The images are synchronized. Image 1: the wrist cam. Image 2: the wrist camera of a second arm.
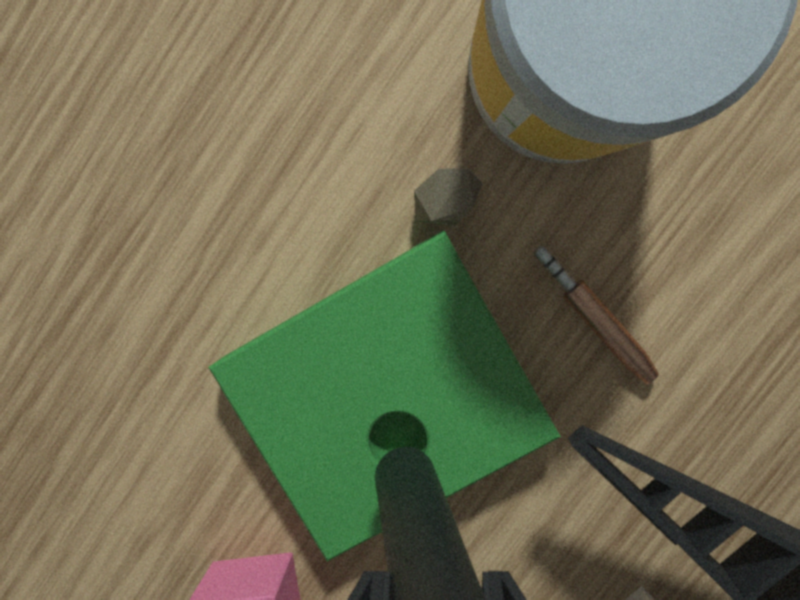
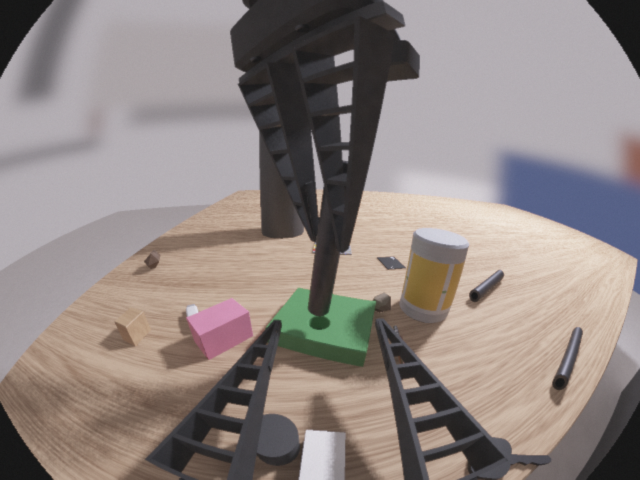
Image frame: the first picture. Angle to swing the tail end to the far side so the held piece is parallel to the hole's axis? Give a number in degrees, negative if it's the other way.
1.3

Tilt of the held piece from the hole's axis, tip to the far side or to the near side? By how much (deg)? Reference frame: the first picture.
1.3° to the far side

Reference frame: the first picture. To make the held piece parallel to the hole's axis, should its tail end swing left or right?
left

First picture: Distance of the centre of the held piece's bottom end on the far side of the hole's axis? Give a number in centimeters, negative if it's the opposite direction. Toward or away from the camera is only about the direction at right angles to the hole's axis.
0.3

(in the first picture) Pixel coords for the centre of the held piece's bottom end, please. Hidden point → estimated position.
(405, 476)

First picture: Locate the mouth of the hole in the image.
(397, 441)

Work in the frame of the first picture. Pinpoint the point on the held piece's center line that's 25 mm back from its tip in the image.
(417, 521)

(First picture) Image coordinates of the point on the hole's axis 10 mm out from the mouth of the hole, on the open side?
(395, 455)

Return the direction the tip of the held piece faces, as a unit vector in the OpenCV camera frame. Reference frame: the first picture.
[-0.10, -0.12, 0.99]

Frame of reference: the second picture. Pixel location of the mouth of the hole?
(319, 322)

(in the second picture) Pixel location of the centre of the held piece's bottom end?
(318, 308)

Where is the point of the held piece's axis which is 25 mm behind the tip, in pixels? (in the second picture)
(323, 277)

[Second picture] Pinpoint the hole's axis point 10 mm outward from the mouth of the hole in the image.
(319, 311)

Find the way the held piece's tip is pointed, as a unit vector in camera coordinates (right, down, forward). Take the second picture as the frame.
[-0.13, 0.91, 0.41]

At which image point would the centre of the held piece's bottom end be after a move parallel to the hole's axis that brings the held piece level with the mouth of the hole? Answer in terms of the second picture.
(317, 326)

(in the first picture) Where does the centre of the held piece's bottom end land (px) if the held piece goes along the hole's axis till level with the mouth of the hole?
(407, 454)
